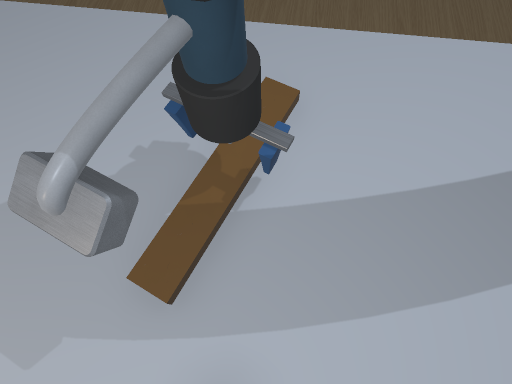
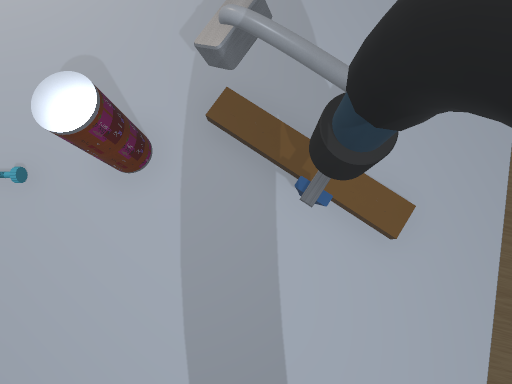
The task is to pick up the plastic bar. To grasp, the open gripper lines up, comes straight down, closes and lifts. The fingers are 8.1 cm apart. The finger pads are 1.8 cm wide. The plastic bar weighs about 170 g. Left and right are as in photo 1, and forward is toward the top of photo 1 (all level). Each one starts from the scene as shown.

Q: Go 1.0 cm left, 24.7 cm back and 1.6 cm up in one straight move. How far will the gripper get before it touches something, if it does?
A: About 17.9 cm

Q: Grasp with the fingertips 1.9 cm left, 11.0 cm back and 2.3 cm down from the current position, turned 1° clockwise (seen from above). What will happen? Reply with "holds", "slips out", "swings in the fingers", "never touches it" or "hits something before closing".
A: hits something before closing

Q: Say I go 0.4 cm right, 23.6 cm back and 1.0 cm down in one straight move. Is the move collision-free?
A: No

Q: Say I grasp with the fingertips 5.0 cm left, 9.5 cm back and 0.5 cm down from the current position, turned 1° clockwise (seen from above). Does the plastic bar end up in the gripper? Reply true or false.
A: false

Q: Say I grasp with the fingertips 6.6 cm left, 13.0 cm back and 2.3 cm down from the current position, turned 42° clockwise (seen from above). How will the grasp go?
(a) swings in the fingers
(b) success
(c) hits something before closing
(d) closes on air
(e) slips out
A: c

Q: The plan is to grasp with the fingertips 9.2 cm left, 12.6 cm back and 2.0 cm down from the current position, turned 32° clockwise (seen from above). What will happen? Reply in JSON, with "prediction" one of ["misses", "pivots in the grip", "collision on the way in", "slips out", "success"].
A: {"prediction": "slips out"}

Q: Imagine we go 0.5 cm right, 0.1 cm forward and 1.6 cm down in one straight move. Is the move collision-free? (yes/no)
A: yes

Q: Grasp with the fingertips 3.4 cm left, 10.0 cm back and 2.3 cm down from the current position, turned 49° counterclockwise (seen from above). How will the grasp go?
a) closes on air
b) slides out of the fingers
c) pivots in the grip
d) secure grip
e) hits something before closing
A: e

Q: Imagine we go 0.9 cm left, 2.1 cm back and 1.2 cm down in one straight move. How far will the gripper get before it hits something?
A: All the way

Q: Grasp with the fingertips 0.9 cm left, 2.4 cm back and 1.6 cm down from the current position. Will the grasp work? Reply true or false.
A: true
